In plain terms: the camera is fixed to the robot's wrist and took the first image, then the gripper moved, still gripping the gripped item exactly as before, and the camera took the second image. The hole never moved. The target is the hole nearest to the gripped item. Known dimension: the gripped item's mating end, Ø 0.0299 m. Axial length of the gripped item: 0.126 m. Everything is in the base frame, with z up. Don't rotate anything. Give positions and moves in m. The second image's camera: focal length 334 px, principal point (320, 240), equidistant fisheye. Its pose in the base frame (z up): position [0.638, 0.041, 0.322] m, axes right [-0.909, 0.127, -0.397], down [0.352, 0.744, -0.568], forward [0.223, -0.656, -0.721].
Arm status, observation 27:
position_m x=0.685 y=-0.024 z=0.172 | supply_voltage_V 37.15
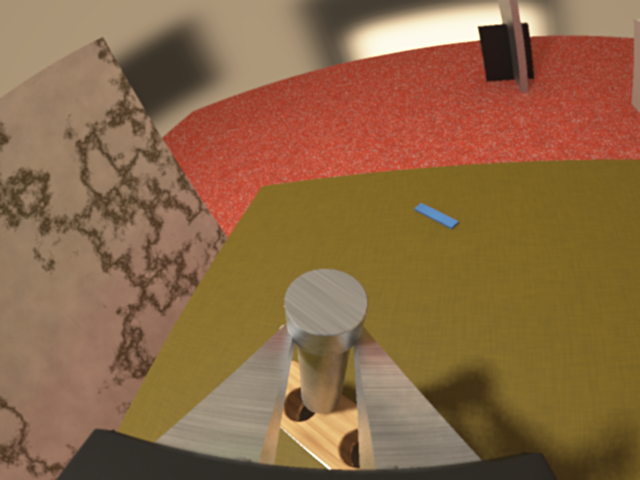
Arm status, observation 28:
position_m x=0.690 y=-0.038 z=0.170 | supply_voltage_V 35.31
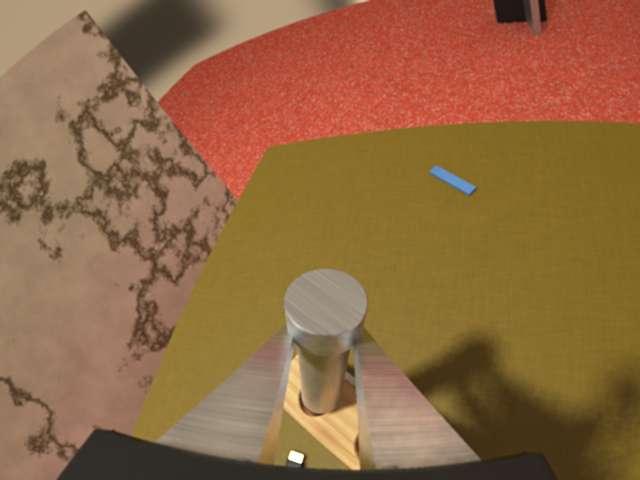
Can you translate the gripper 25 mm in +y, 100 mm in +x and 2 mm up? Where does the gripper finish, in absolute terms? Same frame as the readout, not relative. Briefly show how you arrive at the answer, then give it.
Now at x=0.690 y=-0.038 z=0.170
Move by x=0.100 y=0.025 z=0.002
x: 0.690 + 0.100 = 0.790
y: -0.038 + 0.025 = -0.013
z: 0.170 + 0.002 = 0.172
Answer: x=0.790 y=-0.013 z=0.172
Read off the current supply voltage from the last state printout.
35.31 V
